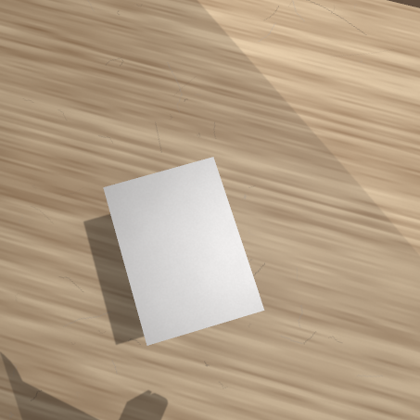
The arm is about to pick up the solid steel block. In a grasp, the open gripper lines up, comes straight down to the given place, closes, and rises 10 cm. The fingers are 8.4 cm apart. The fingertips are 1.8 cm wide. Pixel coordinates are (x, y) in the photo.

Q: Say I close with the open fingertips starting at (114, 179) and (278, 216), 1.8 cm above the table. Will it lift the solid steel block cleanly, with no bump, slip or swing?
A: No
